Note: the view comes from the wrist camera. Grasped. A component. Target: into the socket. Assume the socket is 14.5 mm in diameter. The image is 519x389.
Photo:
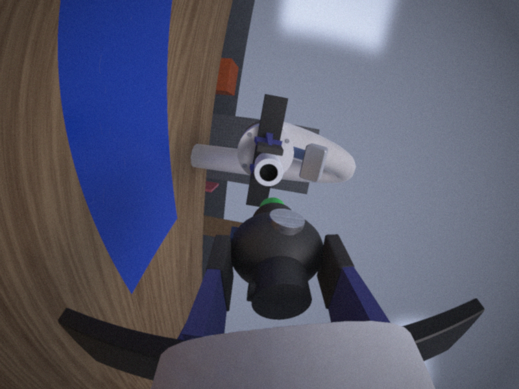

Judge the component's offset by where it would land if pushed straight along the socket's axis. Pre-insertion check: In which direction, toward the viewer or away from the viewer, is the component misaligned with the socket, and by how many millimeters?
Away from the viewer, 1.6 mm
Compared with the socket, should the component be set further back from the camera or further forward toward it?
Further forward
